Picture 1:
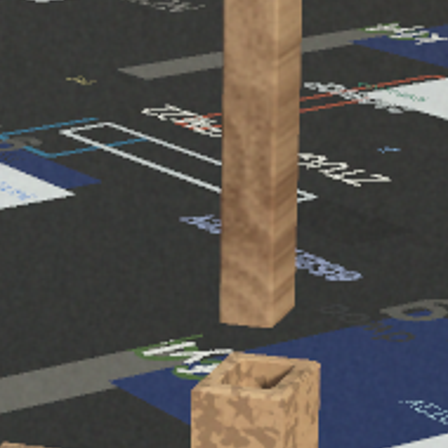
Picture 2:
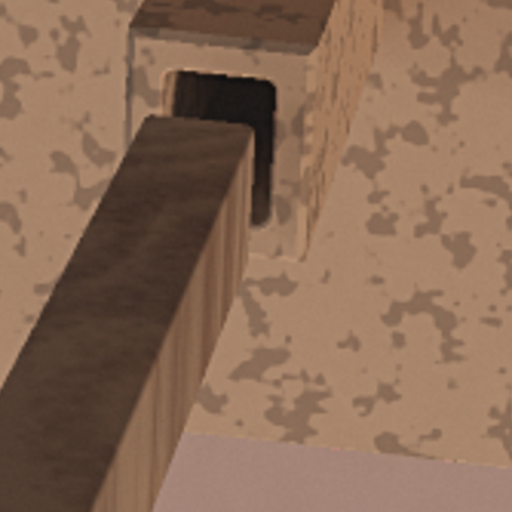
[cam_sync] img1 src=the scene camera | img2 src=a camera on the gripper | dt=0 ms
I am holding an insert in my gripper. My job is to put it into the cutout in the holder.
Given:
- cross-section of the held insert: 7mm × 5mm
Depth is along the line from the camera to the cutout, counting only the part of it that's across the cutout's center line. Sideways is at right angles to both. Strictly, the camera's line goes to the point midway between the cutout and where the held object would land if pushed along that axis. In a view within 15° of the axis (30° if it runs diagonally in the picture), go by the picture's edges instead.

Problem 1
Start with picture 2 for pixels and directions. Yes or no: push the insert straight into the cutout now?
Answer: Yes. It's lined up and straight, so guide it straight in.

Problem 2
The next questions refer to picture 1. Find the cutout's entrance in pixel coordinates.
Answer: (256, 373)

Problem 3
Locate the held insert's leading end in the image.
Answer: (257, 313)

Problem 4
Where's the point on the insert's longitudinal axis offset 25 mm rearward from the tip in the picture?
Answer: (262, 41)

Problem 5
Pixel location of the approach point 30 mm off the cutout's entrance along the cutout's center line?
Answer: (261, 50)

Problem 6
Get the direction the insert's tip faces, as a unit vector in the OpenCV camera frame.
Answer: [0.06, 0.92, 0.40]

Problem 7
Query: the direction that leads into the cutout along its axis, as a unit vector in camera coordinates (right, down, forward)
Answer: [0.06, 0.92, 0.40]

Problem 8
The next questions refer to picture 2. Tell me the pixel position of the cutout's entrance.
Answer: (216, 149)

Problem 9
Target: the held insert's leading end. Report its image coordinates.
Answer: (195, 193)

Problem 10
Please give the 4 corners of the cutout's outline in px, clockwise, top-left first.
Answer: (163, 69), (276, 81), (267, 227), (157, 215)

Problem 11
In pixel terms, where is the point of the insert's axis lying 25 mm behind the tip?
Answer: (85, 437)

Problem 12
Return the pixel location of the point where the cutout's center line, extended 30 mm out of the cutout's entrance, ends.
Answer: (88, 429)

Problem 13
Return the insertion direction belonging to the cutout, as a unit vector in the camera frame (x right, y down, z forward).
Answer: [0.07, -0.42, 0.91]

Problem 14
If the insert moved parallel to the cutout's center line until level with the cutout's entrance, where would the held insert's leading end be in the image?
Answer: (216, 148)

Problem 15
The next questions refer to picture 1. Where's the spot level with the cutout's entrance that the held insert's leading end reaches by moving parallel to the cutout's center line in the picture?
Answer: (256, 373)
